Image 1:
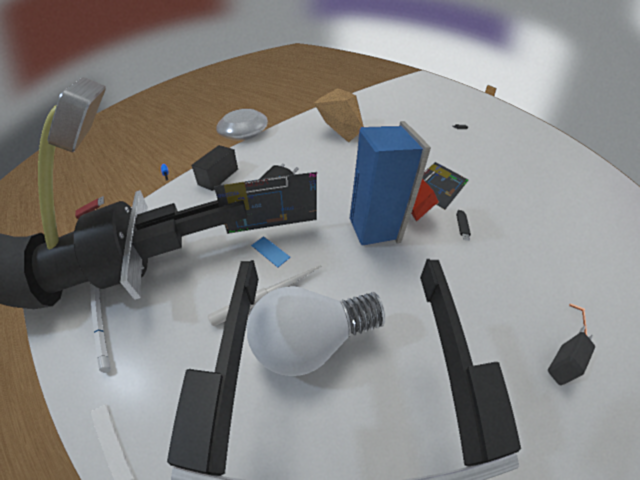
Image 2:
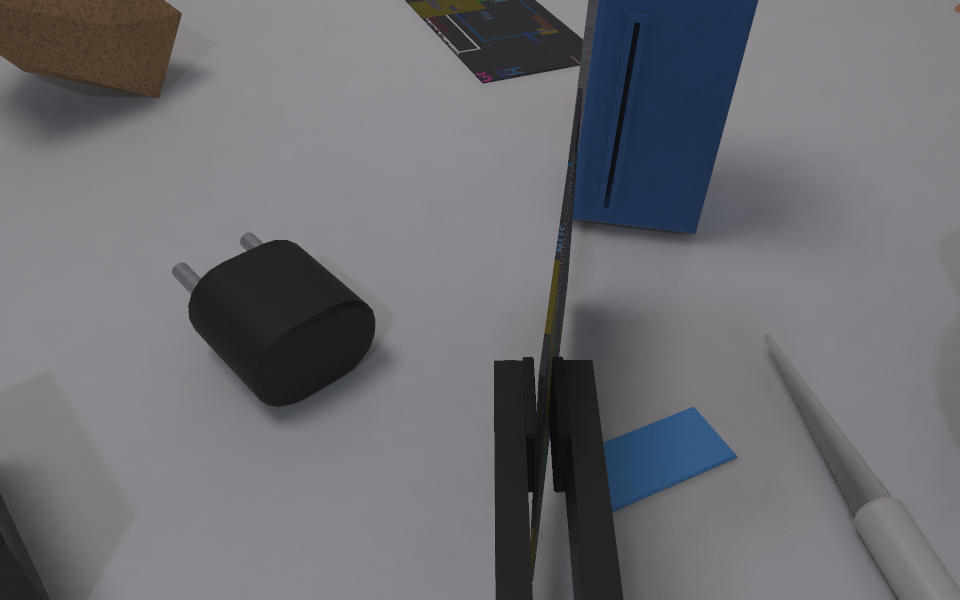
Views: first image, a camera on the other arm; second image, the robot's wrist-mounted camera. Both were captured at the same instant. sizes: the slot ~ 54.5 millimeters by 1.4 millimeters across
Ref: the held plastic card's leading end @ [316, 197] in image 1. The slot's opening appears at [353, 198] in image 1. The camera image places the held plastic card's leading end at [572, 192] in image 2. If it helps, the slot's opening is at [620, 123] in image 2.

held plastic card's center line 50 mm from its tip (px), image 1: [260, 205]
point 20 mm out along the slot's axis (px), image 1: [332, 201]
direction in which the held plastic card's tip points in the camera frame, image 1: [0.97, -0.16, 0.17]
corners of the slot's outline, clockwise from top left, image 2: [633, 26], [639, 26], [608, 205], [603, 205]
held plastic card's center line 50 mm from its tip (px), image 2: [554, 337]
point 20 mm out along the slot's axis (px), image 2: [618, 164]
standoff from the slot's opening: 31.2 mm
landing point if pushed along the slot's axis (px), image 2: [581, 126]
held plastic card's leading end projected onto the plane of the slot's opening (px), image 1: [350, 192]

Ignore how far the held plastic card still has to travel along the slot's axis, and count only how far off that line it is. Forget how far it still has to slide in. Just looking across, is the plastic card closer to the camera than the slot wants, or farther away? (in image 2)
farther away

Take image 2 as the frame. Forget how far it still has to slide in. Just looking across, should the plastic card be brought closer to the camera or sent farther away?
closer

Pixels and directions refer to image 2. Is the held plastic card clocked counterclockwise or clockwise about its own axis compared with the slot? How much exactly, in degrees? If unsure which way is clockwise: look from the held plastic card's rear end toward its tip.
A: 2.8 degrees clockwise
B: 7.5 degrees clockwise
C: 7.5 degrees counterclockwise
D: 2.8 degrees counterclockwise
D

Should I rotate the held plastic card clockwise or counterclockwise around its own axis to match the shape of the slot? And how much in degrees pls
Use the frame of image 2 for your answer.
clockwise, 2.8 degrees

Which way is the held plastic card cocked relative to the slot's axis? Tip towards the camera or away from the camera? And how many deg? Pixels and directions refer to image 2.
away, 0.6 degrees
